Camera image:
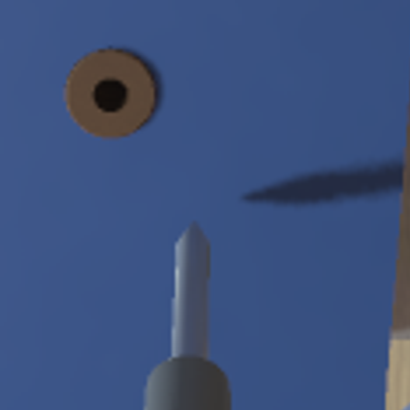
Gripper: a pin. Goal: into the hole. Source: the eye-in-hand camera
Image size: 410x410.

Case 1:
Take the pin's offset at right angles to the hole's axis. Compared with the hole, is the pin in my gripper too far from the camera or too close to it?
It's too far from the camera.
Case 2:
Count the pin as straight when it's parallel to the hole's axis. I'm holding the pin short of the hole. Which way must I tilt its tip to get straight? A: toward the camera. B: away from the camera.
B
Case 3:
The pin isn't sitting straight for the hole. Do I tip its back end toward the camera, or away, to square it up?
Toward
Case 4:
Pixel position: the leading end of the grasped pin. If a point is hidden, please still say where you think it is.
(194, 222)
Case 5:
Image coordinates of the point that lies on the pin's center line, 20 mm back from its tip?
(191, 295)
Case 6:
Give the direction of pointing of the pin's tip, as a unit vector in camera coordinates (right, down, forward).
[0.05, -0.50, 0.87]
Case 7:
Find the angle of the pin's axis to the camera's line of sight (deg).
29
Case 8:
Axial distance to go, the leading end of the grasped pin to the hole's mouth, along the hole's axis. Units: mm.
4.5 mm
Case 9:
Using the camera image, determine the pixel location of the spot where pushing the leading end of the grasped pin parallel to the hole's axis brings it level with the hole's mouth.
(193, 212)
